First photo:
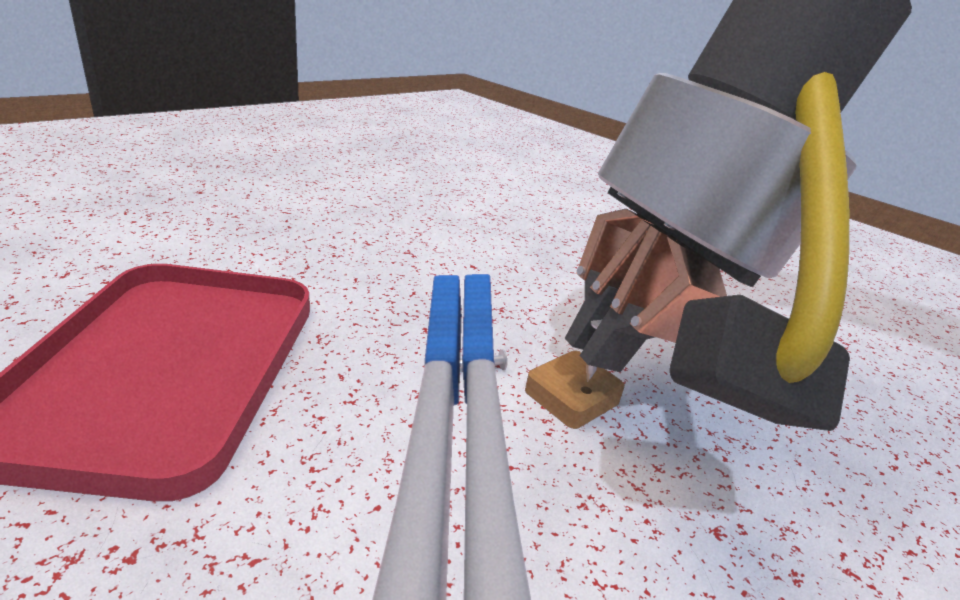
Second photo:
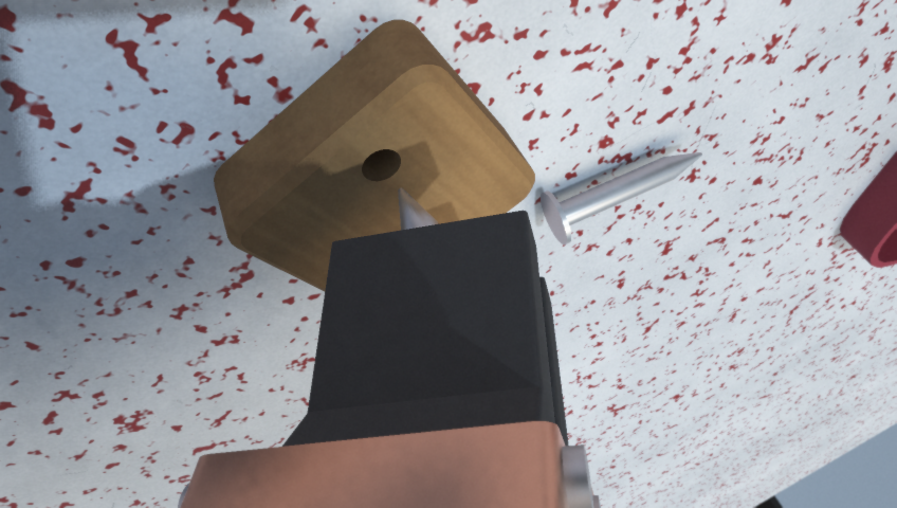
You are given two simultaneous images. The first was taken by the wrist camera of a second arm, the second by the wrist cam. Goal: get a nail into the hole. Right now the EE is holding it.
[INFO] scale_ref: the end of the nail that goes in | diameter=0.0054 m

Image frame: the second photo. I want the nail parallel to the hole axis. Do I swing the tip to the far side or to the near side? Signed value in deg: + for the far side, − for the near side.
2

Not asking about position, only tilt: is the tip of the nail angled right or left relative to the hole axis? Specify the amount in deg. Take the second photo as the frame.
right, 1°

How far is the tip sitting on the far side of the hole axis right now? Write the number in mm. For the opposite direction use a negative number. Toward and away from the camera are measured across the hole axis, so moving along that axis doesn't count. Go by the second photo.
-0.3

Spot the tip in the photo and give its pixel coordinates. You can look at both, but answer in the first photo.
[587, 381]

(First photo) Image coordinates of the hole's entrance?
[586, 390]

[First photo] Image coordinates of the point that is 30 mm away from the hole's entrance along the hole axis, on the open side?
[599, 343]

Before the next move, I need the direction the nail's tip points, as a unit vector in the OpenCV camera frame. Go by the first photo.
[-0.12, 0.87, 0.47]

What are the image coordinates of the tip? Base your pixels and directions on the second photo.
[400, 189]

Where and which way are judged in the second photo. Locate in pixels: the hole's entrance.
[381, 165]

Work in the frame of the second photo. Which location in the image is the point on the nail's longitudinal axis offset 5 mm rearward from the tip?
[412, 215]

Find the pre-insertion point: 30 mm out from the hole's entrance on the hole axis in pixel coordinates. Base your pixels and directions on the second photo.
[460, 324]

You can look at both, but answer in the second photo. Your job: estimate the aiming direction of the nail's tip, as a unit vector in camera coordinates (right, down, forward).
[-0.37, -0.75, 0.55]

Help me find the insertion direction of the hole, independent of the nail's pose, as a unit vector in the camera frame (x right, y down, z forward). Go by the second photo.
[-0.37, -0.72, 0.58]

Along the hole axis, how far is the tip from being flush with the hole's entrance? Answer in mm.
6.2 mm

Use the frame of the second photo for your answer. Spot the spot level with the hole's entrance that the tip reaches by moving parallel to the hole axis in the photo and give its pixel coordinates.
[386, 161]

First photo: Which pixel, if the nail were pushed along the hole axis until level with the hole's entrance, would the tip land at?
[585, 390]
